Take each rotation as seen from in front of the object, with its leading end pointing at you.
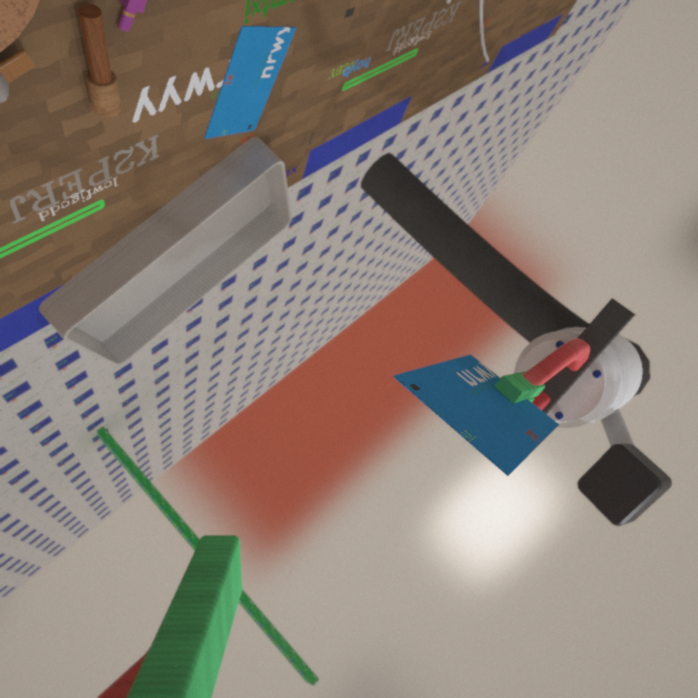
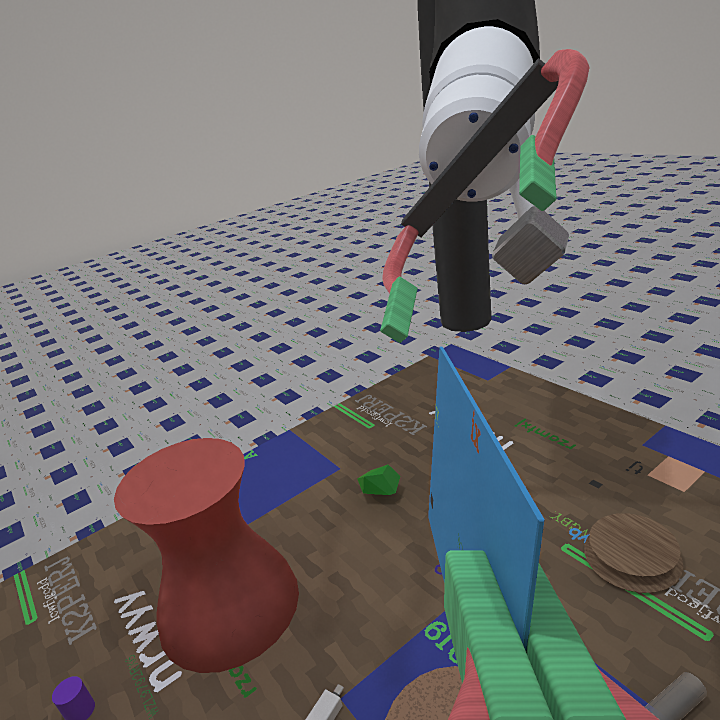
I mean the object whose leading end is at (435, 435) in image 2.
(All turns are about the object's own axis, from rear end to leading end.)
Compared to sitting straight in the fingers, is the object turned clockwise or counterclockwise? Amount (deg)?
Counterclockwise, 1°

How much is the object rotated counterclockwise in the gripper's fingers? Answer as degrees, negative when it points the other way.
1
